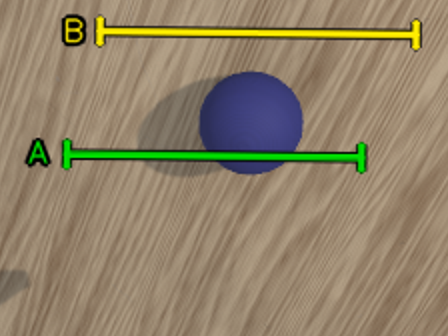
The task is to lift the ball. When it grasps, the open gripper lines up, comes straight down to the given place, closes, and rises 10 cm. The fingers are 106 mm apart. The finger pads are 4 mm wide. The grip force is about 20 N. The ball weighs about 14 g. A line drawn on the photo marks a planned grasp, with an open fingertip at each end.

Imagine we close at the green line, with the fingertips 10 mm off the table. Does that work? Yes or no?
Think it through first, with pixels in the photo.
Open fingertips: (66, 154) and (361, 157)
Way in: clear.
The fingers overlap it by 17 mm from their tips.
They only catch its edge, so the first finger pushes it aside.
Answer: No
